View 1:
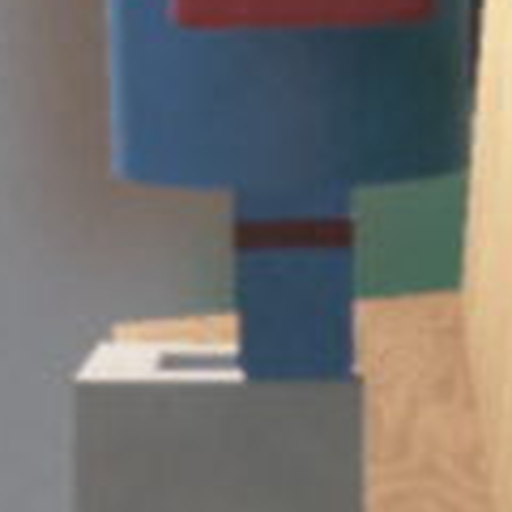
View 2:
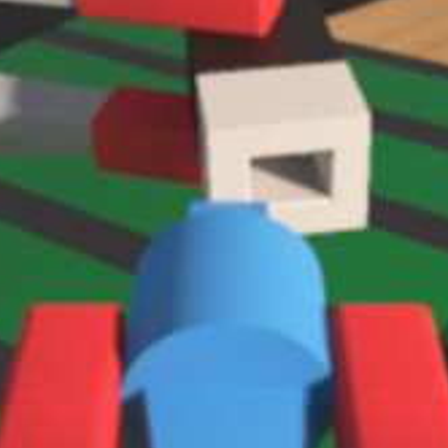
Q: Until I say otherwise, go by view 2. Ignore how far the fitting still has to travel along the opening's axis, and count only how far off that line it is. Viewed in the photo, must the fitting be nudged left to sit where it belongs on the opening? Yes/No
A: No
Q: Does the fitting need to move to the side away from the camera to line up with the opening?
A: No
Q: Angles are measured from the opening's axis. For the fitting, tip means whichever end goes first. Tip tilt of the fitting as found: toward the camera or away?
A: As found, the tip is tilted 3.3° away from the camera.
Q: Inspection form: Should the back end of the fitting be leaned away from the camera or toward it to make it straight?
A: The back end should be leaned 3.3° away from the camera.
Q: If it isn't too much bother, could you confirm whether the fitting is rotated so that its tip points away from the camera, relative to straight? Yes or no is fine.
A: Yes
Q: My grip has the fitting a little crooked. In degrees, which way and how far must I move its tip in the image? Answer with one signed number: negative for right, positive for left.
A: 6.8°
